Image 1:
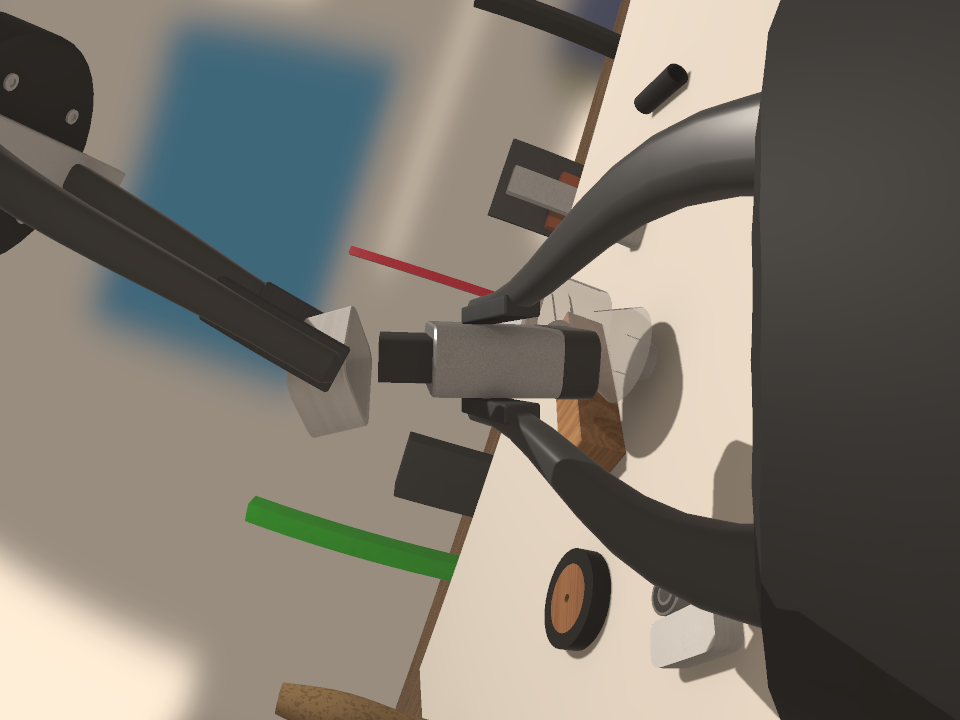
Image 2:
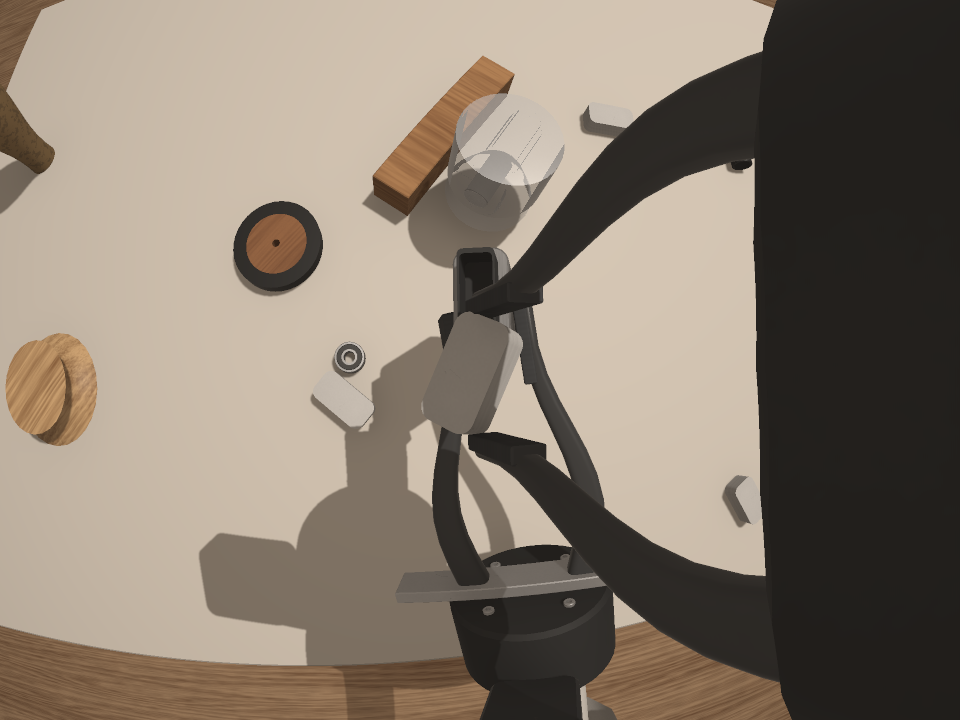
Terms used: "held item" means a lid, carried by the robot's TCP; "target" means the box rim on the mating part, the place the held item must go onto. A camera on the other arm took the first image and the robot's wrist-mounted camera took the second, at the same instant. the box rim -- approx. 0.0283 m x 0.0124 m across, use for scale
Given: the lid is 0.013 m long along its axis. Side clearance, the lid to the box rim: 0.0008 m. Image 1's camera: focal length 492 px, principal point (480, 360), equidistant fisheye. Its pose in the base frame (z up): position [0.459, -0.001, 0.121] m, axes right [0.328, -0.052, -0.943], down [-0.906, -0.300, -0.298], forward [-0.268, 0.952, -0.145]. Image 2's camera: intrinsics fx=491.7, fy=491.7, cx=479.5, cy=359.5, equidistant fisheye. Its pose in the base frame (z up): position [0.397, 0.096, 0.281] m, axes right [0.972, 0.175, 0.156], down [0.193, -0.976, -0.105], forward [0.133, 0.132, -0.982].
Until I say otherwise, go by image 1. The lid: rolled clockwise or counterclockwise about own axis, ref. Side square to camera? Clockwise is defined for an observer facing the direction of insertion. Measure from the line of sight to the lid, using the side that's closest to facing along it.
clockwise
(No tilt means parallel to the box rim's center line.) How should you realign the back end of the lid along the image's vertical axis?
Tilt it up
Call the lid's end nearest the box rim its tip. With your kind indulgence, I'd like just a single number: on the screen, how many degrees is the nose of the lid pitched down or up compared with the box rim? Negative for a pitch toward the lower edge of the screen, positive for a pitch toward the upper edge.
+15.3°
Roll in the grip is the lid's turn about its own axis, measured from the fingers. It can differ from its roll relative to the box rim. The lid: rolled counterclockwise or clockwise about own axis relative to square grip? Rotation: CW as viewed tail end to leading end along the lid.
clockwise
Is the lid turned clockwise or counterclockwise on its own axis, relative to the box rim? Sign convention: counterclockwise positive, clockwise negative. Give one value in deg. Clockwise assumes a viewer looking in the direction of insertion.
-24.1
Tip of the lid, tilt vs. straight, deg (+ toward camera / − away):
9.6°
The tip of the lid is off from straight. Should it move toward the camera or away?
away
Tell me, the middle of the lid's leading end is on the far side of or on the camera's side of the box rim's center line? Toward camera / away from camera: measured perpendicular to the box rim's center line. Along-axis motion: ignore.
camera's side
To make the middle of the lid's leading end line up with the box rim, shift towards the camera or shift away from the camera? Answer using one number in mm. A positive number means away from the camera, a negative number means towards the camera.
28
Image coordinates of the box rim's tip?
(379, 354)
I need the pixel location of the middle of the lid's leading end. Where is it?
(359, 361)
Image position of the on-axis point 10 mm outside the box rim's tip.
(345, 354)
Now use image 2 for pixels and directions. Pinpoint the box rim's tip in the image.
(476, 290)
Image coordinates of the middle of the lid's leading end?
(481, 377)
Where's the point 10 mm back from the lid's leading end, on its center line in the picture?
(468, 373)
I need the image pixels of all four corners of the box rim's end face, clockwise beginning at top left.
(456, 248), (494, 246), (496, 333), (457, 334)
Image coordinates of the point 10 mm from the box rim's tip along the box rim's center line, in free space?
(472, 284)
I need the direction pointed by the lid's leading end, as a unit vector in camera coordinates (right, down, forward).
[0.39, 0.15, 0.91]
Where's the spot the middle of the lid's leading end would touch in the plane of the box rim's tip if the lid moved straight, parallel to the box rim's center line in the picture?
(482, 377)
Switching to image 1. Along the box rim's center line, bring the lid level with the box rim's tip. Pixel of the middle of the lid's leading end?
(377, 361)
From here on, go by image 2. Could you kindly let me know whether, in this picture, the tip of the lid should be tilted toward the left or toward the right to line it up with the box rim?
The tip should be tilted toward the left.
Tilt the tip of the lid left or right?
Left
